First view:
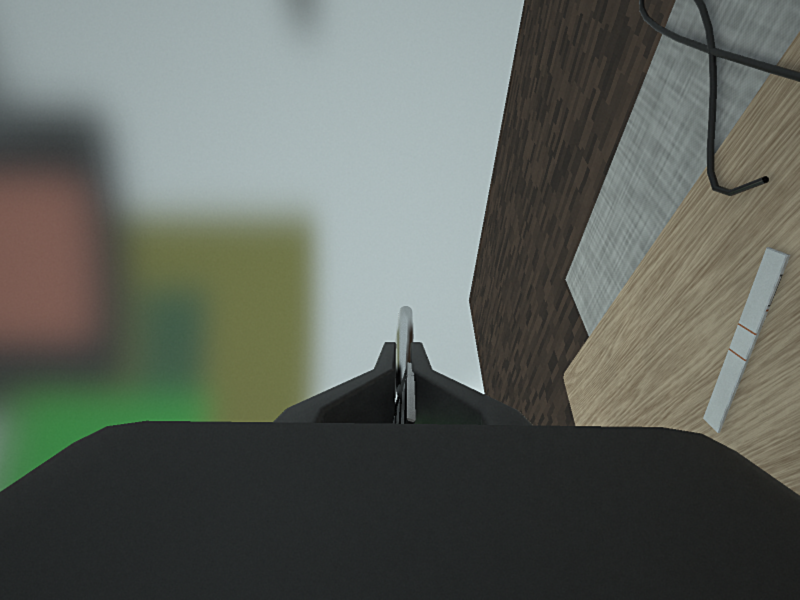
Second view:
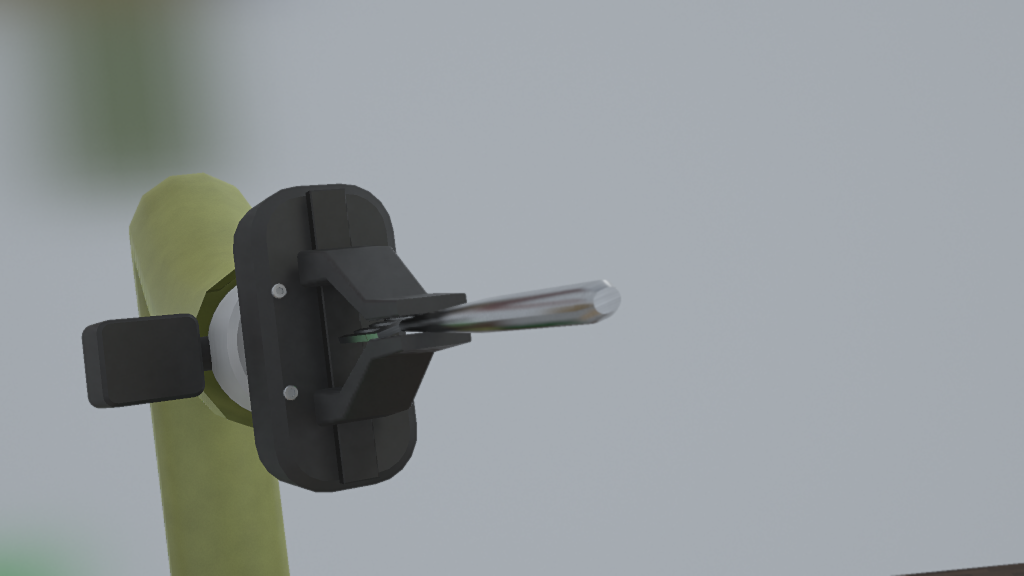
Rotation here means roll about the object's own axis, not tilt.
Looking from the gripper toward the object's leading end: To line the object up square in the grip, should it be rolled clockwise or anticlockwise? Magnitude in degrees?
Anticlockwise, 15°
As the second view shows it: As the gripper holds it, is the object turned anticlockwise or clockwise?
Anticlockwise
